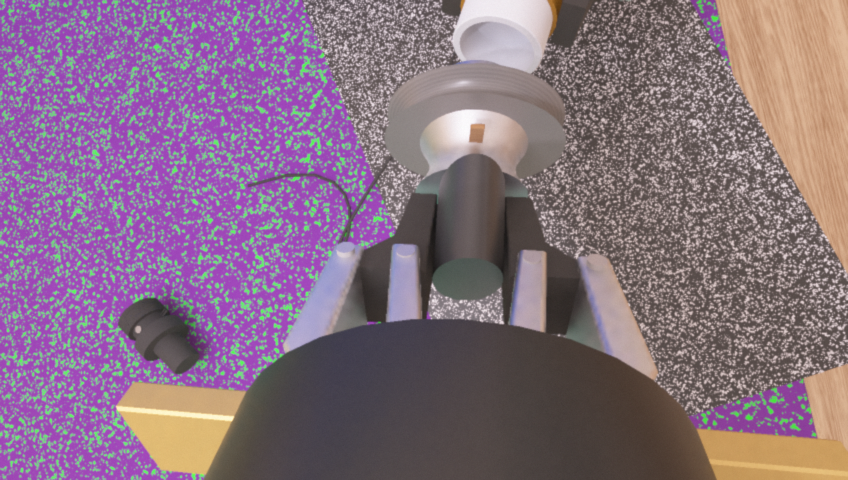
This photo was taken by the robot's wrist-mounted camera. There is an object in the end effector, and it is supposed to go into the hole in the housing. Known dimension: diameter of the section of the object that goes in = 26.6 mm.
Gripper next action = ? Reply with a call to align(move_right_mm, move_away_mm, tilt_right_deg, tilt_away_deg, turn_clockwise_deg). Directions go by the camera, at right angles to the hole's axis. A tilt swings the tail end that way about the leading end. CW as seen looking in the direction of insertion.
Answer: align(2.9, 0.9, -13, 3, 0)

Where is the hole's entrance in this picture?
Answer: (496,50)

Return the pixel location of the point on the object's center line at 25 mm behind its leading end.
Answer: (472,150)

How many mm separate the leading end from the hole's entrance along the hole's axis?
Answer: 16.1 mm

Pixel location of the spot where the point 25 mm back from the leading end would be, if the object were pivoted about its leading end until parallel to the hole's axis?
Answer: (455,148)

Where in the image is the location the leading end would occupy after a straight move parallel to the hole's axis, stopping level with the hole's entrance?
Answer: (488,46)

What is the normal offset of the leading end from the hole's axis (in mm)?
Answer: 3.1
